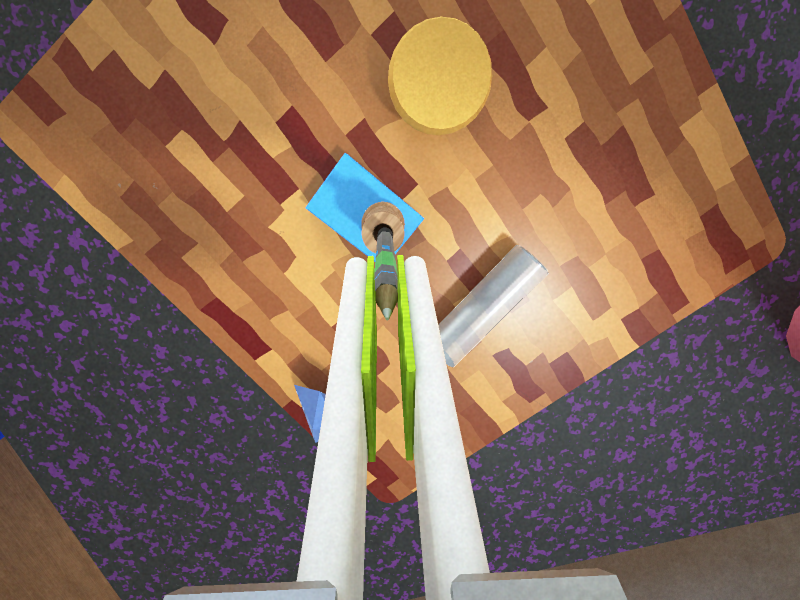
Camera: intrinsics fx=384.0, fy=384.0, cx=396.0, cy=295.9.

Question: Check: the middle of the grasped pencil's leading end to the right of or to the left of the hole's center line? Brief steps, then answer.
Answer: Leading end at (385, 234), hole at (383, 233)
Gap along the axis ≈ 0.2 mm
Pushed straight in, it lands at (385, 234)
Its miss has a component of 2.0 px to the right
Scale that way ≈ 1.97 px/mm
Offset = 2.0 / 1.97 = 1.0 mm
Answer: right
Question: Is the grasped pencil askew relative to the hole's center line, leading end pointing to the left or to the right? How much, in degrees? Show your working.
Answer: Leading end at (385, 234)
50 mm back along its center line: (385, 255)
If it were straight, that would be at (385, 255)
The difference has a component of 0.0 px to the right
At about 2.61 px/mm, that's 0.0 / 2.61 = 0.0 mm
Its back end leans asin(0.0 / 50) = 0° that way
Answer: 0 degrees
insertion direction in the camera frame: [-0.03, -0.31, 0.95]
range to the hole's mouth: 19.7 cm
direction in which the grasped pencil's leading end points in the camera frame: [-0.03, -0.31, 0.95]
